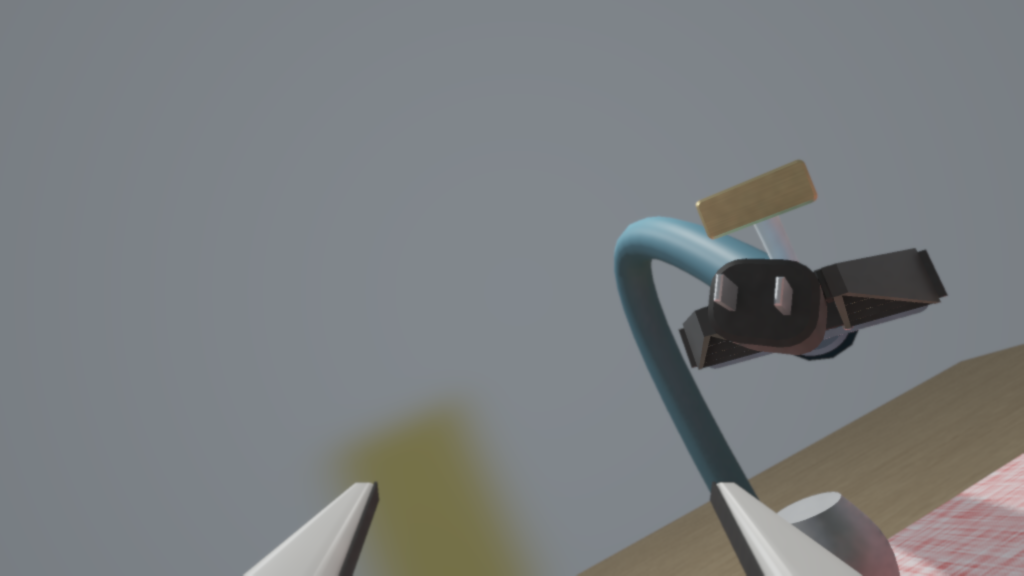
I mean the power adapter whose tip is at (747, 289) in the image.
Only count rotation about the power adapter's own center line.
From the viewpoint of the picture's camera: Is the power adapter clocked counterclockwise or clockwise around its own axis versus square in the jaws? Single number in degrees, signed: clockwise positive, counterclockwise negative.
23.8
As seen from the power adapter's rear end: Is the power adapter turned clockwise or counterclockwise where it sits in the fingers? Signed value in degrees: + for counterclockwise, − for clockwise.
23.8
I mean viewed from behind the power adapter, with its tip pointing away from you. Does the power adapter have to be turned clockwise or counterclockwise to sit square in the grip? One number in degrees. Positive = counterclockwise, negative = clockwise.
-23.8
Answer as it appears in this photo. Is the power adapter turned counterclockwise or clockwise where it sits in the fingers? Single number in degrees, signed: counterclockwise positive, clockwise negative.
-23.8
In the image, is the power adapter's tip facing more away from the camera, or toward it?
Toward
